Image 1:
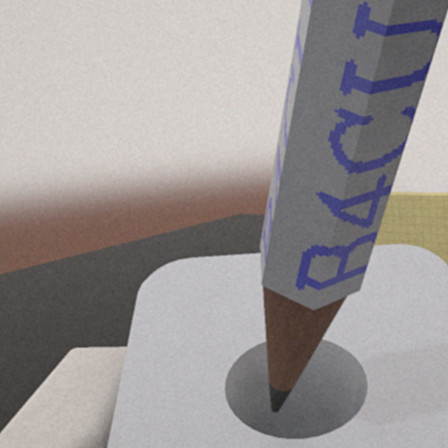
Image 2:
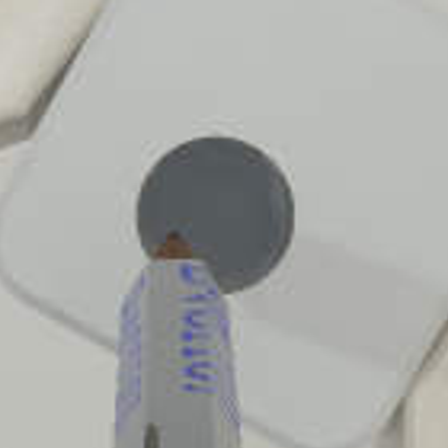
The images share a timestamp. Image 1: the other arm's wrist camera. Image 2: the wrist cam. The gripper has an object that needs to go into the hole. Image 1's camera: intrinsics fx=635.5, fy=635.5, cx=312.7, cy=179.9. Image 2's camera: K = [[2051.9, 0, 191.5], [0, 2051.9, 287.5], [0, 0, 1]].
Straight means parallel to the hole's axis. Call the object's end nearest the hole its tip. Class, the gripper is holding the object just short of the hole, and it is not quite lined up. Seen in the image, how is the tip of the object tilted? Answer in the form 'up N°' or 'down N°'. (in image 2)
up 15°
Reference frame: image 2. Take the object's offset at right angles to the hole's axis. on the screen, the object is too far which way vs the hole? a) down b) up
a
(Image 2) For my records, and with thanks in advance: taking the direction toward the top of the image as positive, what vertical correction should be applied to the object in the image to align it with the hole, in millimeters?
+2 mm
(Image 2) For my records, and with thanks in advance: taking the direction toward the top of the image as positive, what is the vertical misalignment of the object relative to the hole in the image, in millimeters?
-2 mm
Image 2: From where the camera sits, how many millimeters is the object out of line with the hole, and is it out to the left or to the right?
4 mm, to the left
